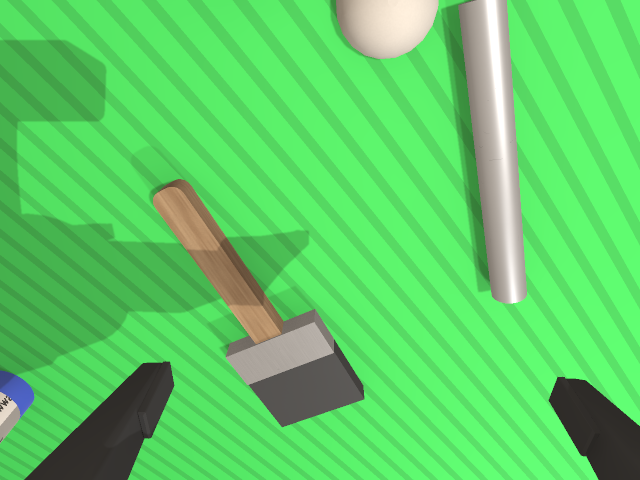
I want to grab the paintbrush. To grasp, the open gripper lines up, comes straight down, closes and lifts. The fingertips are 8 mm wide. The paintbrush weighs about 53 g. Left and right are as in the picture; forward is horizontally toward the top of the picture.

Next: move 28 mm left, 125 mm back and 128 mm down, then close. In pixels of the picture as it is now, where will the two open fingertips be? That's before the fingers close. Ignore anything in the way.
(229, 369) and (365, 375)

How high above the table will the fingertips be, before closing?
6 mm

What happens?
It's held firmly, and lifts cleanly.

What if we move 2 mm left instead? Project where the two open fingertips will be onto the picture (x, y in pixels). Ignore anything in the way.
(165, 372) and (544, 387)

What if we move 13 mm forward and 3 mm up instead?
(158, 338) and (574, 354)
